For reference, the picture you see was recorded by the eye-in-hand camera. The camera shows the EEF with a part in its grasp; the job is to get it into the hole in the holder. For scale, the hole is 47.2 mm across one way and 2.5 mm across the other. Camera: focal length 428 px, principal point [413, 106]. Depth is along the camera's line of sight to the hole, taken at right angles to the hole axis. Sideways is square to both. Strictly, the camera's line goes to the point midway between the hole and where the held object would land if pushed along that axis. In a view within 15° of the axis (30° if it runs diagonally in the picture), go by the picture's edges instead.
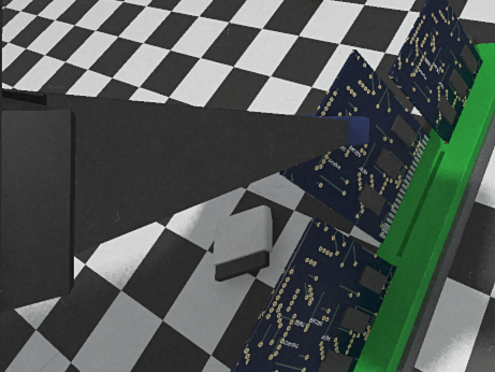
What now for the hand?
It's lined up and straight, so push it straight in.
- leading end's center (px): [406, 186]
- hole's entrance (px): [422, 200]
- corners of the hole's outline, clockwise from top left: [440, 150], [445, 151], [401, 257], [396, 255]
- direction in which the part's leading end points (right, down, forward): [0.48, 0.57, 0.67]
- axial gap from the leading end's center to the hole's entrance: 12.9 mm
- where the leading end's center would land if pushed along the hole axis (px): [422, 200]
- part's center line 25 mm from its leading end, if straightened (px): [371, 155]
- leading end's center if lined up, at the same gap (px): [406, 186]
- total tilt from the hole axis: 0.4°
